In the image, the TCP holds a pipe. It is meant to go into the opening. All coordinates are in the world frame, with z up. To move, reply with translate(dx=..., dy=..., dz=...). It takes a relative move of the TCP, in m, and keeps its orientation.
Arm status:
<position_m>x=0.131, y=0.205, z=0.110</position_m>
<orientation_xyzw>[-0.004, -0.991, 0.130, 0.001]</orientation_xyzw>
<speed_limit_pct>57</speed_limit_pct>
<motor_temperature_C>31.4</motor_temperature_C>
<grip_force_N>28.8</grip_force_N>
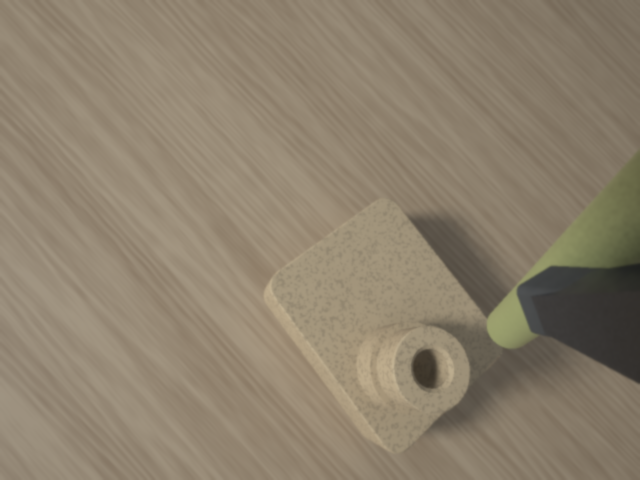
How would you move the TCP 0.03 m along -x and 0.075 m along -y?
translate(dx=-0.030, dy=-0.075, dz=0.000)
